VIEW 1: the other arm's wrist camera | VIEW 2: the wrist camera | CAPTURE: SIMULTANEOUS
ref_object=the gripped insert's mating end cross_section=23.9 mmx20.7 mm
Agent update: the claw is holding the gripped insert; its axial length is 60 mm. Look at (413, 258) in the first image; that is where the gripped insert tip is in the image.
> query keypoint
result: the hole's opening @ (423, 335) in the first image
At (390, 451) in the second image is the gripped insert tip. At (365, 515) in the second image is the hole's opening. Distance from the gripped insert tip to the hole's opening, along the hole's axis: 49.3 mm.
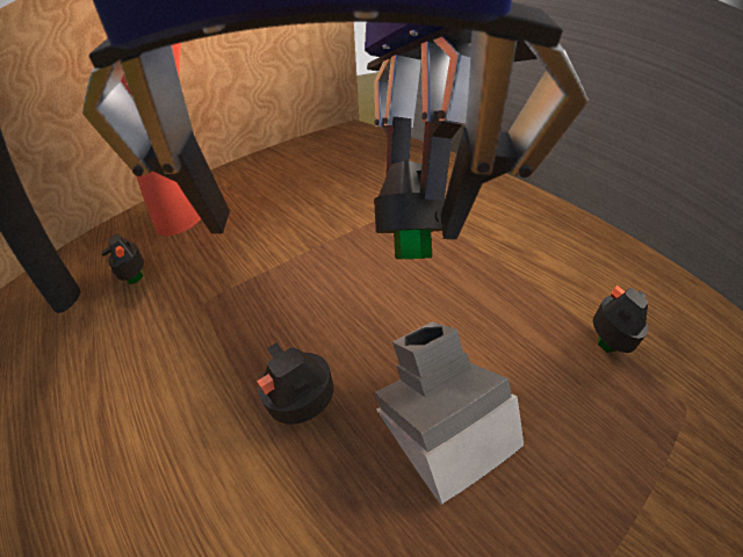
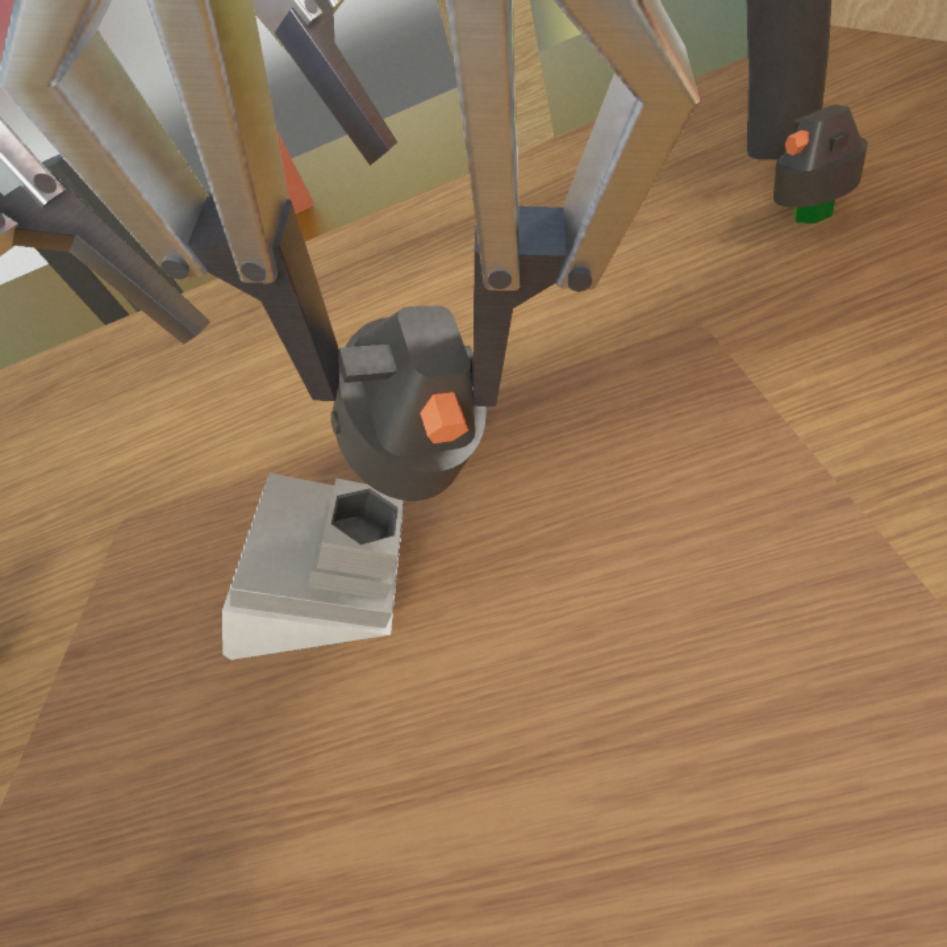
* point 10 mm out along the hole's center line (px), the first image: (419, 321)
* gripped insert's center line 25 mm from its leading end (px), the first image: (411, 219)
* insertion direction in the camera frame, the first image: [0.31, 0.93, 0.18]
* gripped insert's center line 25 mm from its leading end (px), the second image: (405, 413)
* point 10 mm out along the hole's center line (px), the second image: (370, 500)
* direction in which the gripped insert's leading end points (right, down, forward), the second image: [-0.31, 0.42, 0.86]
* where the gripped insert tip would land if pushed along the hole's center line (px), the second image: (365, 534)
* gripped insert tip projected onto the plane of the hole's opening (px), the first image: (434, 329)
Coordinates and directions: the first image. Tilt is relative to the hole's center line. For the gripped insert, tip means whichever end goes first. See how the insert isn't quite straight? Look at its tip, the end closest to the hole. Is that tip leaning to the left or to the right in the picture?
Left
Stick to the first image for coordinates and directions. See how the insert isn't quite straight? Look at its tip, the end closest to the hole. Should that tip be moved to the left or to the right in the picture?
Right
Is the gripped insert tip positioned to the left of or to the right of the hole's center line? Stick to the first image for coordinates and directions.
right
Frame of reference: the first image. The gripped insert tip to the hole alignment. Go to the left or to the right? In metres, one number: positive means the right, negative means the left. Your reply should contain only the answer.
-0.008
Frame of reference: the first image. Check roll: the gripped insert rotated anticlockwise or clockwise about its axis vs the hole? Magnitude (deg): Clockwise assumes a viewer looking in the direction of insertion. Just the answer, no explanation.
anticlockwise, 23 deg
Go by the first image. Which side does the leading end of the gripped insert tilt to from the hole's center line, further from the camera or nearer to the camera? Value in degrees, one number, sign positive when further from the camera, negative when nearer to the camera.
-8
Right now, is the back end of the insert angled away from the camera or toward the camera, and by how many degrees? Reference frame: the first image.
Away from the camera, 8 degrees
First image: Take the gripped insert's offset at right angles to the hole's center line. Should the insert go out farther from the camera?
No
